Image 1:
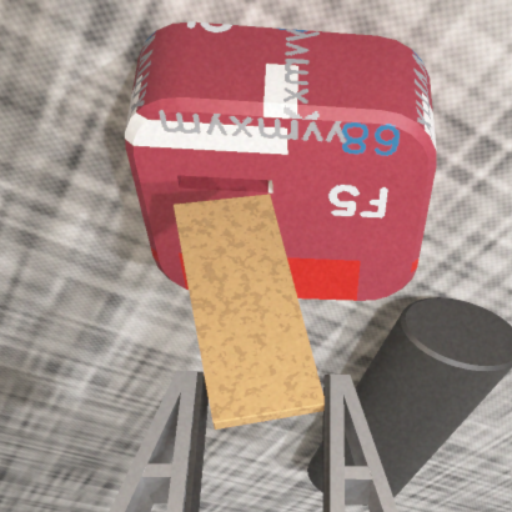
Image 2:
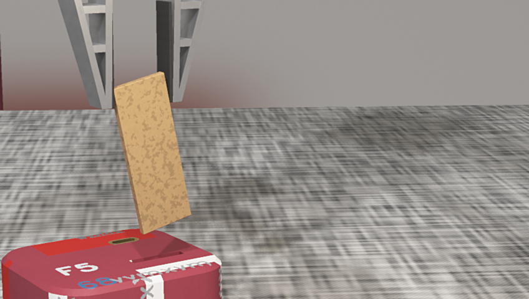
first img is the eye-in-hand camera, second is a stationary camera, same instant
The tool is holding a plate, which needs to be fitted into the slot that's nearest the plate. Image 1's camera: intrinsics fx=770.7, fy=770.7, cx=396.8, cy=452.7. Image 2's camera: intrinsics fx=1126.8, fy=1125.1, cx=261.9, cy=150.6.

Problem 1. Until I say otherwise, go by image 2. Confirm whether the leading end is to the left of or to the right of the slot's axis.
Right

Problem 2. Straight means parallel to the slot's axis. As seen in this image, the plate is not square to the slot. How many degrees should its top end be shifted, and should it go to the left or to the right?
10 degrees, to the right

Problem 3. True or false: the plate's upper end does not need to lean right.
false

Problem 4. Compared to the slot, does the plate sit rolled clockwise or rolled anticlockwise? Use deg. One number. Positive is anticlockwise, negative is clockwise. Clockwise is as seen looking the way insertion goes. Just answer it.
0

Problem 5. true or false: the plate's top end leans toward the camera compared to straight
true

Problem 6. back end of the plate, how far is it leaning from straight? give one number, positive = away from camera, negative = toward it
-8°

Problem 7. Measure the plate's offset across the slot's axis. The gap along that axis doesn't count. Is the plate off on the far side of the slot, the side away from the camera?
No

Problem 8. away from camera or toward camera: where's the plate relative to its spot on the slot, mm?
toward camera, 6.9 mm
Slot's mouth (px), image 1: [225, 184]
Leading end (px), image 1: [222, 203]
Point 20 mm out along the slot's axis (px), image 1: [218, 262]
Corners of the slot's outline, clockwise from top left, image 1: [177, 175], [272, 180], [272, 192], [179, 188]
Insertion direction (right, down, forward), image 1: [-0.04, -0.89, 0.46]
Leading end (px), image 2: [166, 224]
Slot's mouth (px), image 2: [157, 257]
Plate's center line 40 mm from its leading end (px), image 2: [141, 102]
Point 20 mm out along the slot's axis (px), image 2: [156, 195]
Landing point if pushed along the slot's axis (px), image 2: [166, 263]
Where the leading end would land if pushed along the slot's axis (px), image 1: [227, 153]
